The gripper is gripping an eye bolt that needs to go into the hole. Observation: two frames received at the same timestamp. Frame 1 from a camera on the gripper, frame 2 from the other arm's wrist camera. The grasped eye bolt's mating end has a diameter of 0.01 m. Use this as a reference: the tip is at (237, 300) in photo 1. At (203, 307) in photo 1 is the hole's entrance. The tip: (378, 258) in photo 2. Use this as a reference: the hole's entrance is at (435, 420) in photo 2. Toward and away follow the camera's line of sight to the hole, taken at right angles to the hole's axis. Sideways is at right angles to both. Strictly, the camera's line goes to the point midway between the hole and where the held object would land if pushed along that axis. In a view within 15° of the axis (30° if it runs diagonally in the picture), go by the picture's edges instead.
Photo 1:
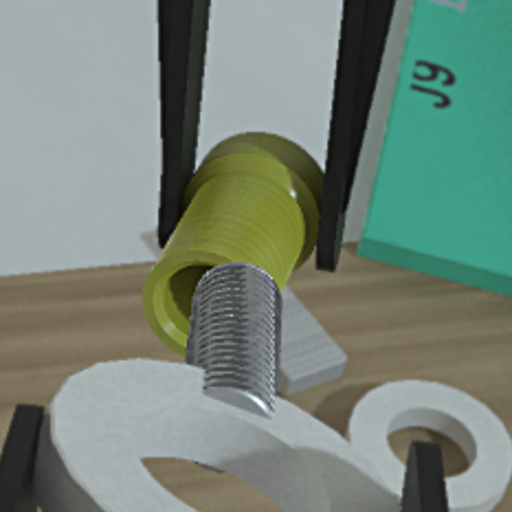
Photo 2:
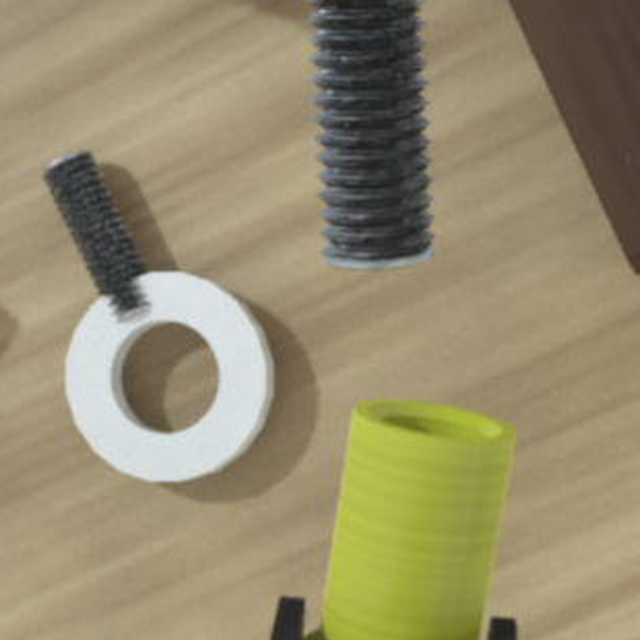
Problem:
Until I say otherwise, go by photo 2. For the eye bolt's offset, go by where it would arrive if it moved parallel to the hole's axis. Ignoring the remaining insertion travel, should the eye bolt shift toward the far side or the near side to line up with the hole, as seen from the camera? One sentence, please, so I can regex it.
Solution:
It should shift toward the far side.

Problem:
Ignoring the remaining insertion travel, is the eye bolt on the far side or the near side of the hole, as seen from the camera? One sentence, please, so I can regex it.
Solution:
It is on the near side.

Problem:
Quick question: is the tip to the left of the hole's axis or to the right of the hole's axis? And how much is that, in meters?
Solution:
left, 0.007 m

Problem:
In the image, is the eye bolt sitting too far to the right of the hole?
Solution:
No

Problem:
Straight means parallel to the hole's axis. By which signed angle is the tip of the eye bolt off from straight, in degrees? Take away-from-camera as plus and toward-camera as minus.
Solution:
+4.9°

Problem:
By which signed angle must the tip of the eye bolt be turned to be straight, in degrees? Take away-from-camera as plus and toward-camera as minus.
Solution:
-4.9°

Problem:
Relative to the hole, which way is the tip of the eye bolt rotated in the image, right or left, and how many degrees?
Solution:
Right, 11.4 degrees

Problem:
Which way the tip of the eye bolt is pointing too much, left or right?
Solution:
It points too much to the right.
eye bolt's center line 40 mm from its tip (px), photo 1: (221, 486)
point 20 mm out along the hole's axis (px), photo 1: (158, 393)
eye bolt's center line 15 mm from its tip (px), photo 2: (369, 80)
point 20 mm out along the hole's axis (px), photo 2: (470, 206)
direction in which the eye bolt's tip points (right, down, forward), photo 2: [0.05, 0.93, 0.36]
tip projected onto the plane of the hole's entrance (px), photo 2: (351, 433)
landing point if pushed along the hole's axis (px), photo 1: (269, 236)

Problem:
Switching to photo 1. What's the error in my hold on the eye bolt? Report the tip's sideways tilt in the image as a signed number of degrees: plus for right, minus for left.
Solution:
-9.1°
